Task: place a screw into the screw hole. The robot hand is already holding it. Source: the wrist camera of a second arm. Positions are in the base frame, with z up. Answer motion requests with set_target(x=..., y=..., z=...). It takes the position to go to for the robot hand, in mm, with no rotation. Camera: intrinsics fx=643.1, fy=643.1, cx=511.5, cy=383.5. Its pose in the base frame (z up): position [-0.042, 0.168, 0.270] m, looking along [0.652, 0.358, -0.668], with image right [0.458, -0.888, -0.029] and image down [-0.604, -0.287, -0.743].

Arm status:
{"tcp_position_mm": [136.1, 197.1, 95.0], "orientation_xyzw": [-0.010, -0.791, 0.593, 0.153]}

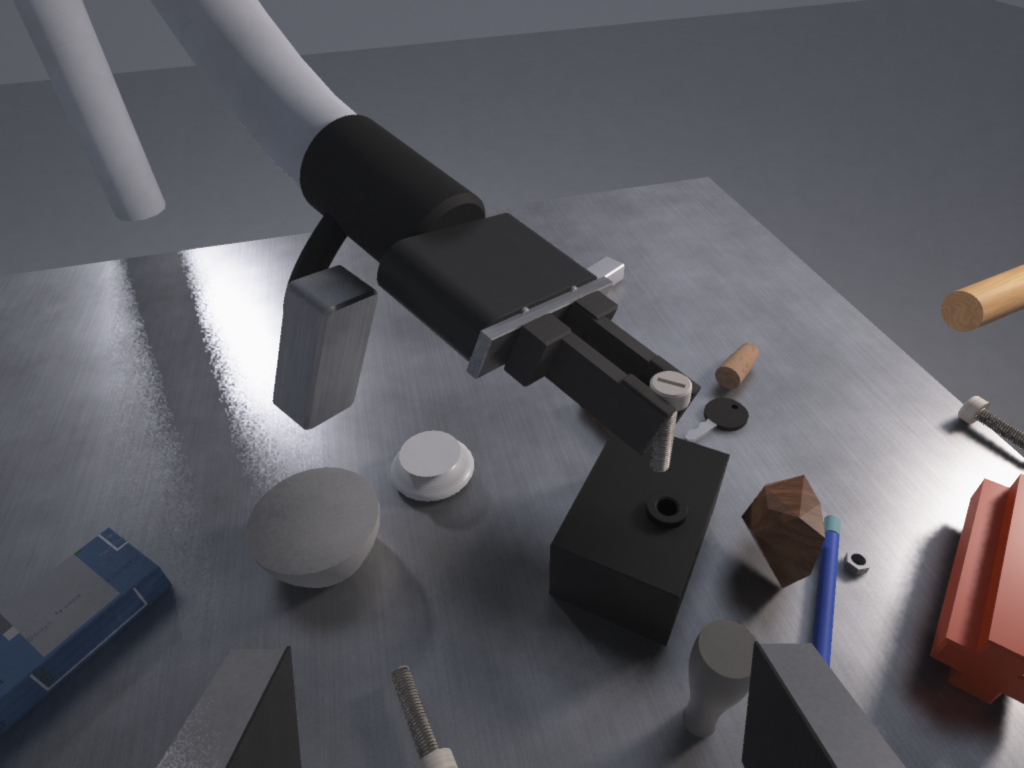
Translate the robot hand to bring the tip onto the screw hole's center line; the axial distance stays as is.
set_target(x=134.9, y=190.3, z=95.0)
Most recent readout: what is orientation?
[-0.010, -0.791, 0.593, 0.153]
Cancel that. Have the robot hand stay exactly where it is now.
set_target(x=136.1, y=197.1, z=95.0)
